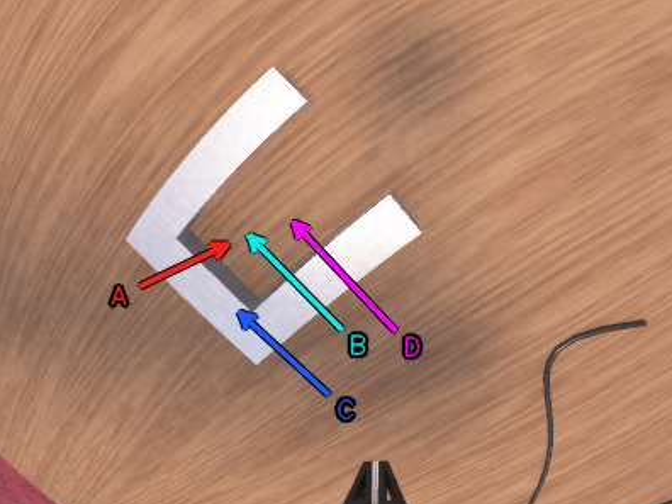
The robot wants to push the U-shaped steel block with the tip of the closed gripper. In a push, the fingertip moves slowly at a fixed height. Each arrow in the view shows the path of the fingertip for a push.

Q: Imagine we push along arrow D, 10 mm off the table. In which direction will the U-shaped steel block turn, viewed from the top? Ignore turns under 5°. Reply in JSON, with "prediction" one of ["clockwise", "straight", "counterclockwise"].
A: {"prediction": "counterclockwise"}
